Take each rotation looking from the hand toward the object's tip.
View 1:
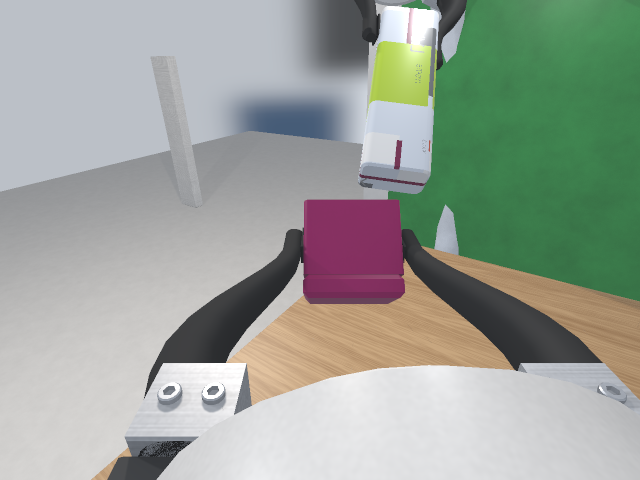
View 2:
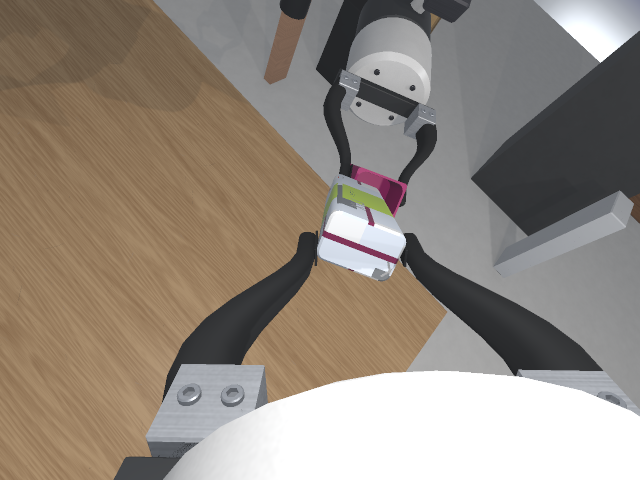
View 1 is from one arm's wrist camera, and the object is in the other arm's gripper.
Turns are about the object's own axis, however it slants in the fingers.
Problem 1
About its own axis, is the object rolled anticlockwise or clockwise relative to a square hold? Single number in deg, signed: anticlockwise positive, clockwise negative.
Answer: -21
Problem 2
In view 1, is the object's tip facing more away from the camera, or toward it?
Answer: Toward
